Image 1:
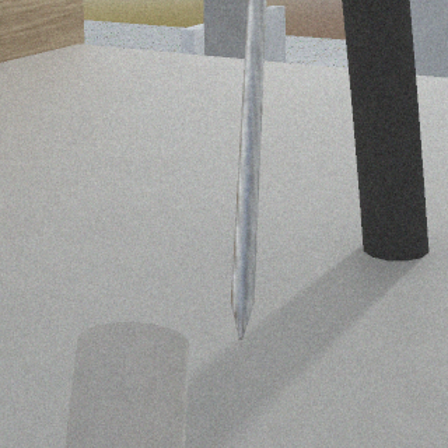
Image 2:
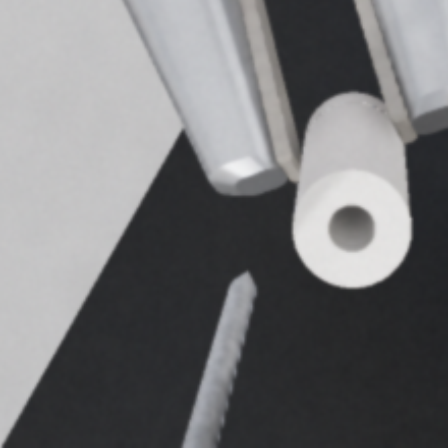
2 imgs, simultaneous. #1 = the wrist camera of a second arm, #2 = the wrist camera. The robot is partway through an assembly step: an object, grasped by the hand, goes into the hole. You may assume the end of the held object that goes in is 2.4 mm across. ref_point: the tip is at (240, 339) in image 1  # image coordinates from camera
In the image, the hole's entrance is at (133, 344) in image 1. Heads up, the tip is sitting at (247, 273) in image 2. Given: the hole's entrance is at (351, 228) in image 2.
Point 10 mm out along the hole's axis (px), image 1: (141, 248)
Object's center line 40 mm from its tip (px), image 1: (256, 24)
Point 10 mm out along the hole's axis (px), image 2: (350, 270)
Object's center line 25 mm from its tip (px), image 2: (209, 411)
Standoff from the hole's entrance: 1 mm
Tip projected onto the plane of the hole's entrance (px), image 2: (247, 270)
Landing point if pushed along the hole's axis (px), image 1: (240, 346)

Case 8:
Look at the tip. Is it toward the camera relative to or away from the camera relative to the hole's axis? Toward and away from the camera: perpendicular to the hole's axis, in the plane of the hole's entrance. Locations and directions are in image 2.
Away

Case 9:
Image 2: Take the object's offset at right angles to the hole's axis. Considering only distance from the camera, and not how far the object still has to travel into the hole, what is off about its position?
It is too far from the camera

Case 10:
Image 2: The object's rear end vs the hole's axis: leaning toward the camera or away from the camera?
Away

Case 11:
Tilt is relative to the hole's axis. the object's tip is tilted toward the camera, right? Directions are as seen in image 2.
yes

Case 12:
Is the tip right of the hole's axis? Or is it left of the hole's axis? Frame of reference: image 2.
Left

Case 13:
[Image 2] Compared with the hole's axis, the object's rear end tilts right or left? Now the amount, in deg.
Left, 2 degrees

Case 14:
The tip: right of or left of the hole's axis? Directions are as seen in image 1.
Right

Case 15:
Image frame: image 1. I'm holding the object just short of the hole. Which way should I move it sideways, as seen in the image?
Left.
